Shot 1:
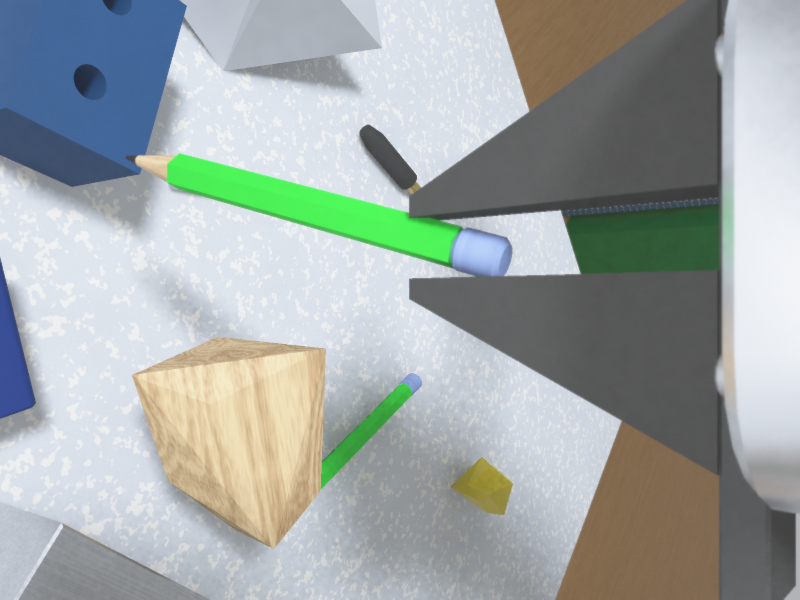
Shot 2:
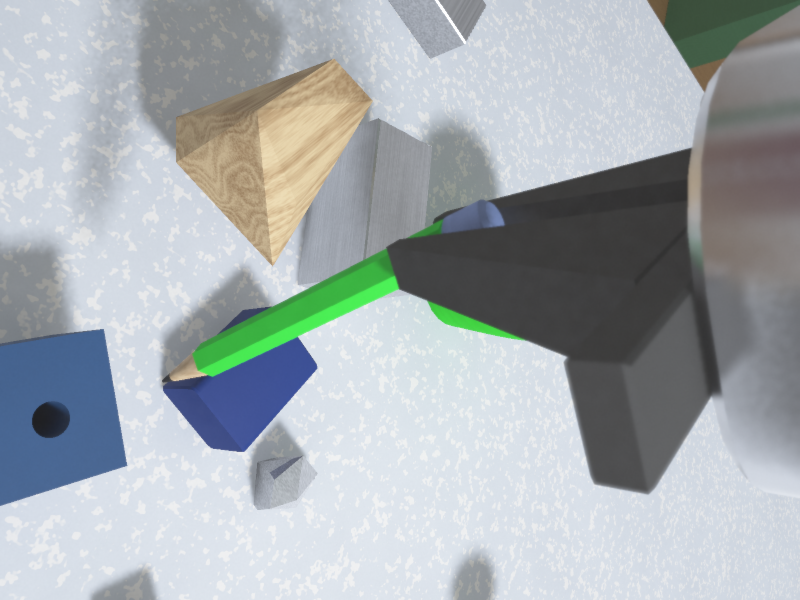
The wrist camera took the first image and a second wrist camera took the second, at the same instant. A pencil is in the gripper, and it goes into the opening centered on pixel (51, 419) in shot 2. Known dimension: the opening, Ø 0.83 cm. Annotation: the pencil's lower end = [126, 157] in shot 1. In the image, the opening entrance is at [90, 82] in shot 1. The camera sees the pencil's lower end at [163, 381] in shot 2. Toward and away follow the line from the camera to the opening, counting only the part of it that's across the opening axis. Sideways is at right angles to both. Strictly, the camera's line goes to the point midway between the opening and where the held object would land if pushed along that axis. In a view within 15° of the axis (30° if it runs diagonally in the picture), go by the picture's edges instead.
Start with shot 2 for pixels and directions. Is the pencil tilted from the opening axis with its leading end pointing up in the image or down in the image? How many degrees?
Down, 18°

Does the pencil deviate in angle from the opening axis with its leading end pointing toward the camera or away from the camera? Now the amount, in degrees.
Toward, 8°

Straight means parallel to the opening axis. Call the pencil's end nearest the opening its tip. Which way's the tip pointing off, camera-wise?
Toward the camera.

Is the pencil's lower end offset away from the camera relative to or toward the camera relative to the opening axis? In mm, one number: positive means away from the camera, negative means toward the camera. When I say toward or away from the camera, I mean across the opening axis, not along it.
+18

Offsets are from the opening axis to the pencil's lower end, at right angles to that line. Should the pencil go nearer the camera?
Yes

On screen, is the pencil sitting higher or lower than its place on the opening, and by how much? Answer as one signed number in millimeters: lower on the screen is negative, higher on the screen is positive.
+10 mm

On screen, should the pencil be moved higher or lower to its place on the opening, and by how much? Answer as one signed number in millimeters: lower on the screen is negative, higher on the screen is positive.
-10 mm
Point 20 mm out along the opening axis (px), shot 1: [140, 65]
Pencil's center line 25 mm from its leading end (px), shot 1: [212, 180]
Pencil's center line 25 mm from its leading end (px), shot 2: [235, 345]
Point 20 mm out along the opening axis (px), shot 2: [87, 423]
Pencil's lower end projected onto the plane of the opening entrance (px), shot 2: [130, 381]
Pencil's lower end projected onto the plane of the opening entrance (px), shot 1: [85, 166]
